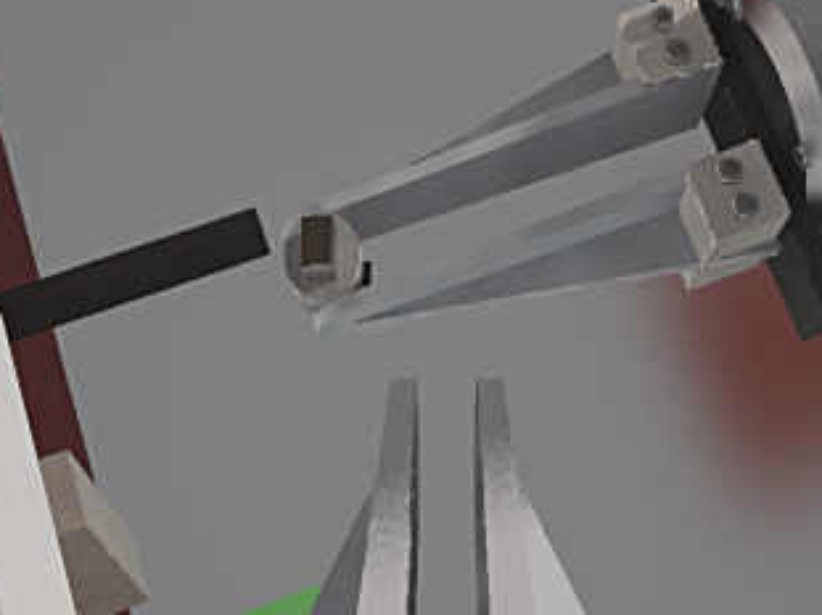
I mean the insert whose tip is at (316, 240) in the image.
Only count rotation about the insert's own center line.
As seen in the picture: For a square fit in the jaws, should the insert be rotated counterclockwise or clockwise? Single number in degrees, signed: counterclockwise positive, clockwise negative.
19.3

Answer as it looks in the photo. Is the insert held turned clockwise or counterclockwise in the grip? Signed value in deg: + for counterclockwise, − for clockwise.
-19.3
